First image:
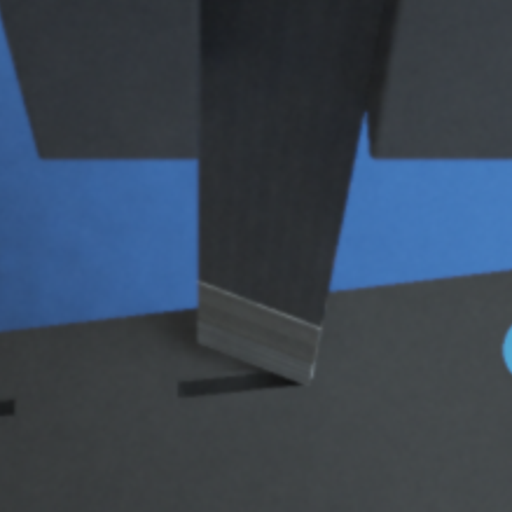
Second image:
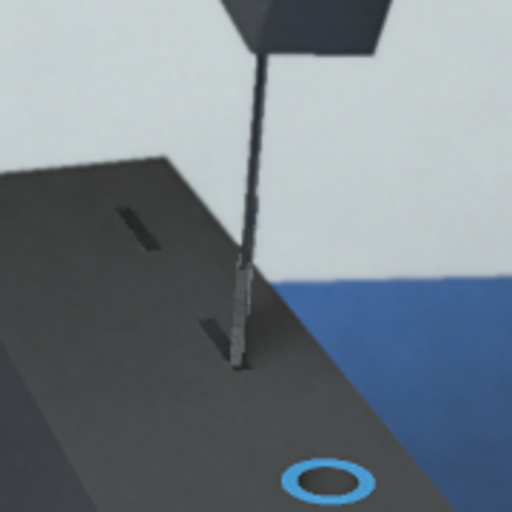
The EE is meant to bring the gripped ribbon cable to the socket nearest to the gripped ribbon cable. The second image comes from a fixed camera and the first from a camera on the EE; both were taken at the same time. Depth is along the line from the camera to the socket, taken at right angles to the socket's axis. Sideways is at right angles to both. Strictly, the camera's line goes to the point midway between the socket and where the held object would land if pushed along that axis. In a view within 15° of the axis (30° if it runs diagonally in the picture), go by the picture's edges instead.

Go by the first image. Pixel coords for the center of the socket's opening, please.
(237, 381)
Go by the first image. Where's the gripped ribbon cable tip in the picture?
(254, 359)
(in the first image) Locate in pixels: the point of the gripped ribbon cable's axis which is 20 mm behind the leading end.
(267, 229)
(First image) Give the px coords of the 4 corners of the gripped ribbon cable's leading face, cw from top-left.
(201, 333), (312, 376), (308, 385), (197, 342)
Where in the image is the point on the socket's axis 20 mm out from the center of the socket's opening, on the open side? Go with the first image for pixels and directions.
(176, 254)
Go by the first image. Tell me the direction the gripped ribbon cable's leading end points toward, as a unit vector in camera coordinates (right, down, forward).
[0.00, 0.32, 0.95]
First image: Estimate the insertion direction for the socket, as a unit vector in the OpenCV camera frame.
[0.24, 0.35, 0.91]
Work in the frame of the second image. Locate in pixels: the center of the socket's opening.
(224, 341)
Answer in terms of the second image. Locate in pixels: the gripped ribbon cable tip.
(240, 327)
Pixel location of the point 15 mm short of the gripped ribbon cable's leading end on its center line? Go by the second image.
(252, 182)
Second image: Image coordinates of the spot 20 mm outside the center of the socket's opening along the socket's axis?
(229, 119)
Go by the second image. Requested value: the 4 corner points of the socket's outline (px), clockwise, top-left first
(197, 317), (213, 315), (252, 367), (235, 369)
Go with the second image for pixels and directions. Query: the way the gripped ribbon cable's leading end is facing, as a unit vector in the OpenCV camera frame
[-0.05, 0.74, 0.67]
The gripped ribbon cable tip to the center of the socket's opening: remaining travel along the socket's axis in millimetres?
2.2 mm
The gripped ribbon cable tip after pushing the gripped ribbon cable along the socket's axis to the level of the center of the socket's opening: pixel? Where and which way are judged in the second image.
(240, 350)
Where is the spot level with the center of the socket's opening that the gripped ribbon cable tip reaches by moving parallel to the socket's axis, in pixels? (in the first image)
(259, 371)
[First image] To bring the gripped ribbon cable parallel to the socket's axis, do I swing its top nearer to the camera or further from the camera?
further
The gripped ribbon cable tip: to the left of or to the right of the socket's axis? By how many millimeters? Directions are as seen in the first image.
2.1 mm right
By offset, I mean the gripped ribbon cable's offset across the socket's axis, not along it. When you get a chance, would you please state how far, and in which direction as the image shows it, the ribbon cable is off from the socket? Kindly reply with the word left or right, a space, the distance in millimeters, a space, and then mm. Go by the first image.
right 2.1 mm
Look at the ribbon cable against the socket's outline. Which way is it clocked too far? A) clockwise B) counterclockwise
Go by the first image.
A
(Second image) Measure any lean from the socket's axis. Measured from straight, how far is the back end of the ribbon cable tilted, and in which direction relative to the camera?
14.0°, toward the camera
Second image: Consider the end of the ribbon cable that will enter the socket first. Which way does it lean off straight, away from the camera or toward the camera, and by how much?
Away from the camera, 14.0°
